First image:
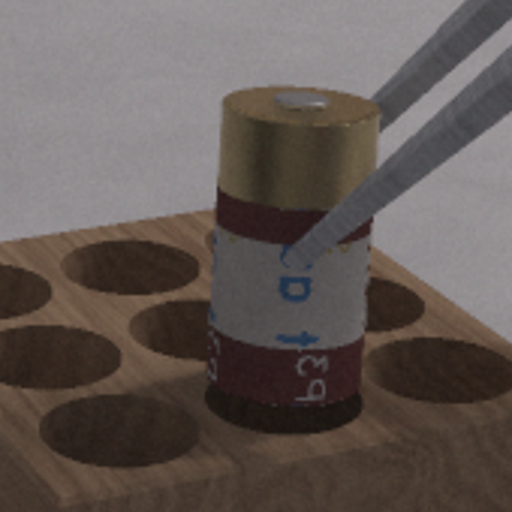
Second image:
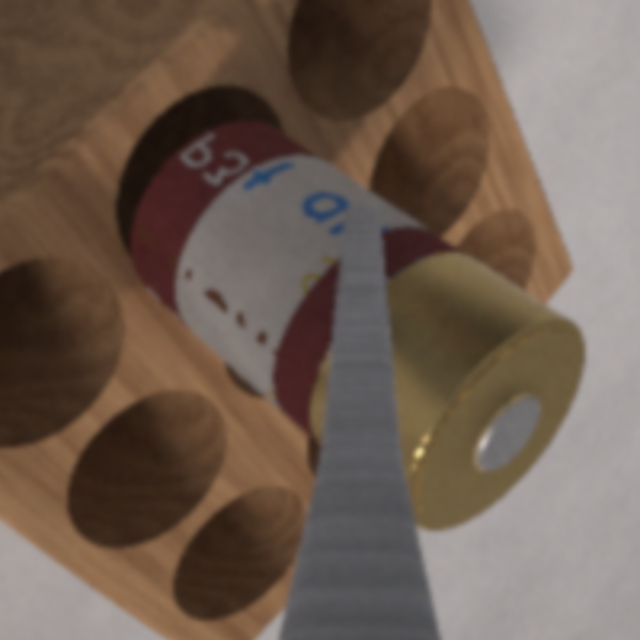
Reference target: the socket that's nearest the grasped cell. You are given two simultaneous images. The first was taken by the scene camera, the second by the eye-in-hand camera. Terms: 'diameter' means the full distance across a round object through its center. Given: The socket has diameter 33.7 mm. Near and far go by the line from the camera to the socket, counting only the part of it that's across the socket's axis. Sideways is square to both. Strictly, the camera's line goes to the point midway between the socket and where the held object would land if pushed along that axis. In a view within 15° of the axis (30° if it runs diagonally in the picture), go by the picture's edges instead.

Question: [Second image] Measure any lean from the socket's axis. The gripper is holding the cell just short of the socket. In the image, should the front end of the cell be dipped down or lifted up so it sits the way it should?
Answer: down
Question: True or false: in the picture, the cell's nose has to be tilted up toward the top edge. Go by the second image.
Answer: False
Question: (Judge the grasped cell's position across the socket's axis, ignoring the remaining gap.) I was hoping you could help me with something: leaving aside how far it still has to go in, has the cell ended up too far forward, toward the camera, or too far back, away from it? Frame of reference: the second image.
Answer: back
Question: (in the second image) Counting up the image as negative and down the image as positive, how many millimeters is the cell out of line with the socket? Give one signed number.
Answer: +2.8 mm
